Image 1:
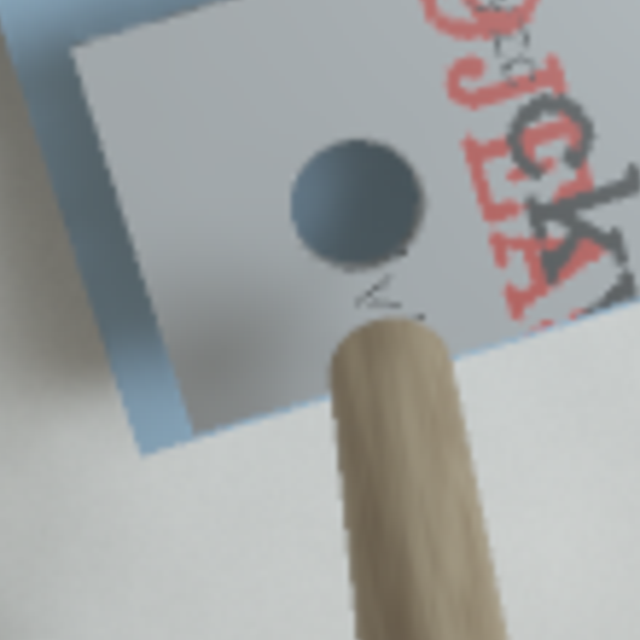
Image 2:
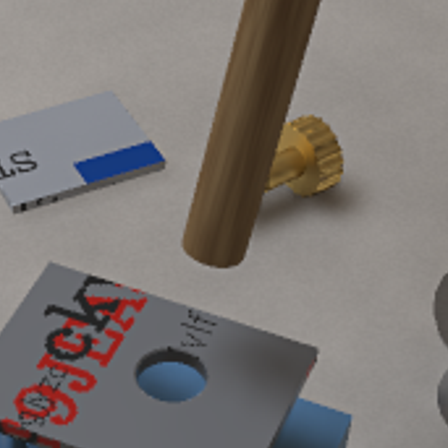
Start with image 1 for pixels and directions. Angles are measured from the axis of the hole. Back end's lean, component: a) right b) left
b
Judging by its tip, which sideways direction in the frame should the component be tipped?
Left
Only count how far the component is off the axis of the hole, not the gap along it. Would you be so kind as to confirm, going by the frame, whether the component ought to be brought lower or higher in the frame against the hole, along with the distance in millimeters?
Higher, 8.2 mm
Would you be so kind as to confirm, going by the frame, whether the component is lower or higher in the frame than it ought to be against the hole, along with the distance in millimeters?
Lower, 8.2 mm
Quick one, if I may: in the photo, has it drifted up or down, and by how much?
Down, 8.2 mm
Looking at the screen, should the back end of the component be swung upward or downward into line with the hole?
upward
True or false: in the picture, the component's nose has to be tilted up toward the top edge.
False
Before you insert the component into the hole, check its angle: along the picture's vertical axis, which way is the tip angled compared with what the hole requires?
Up
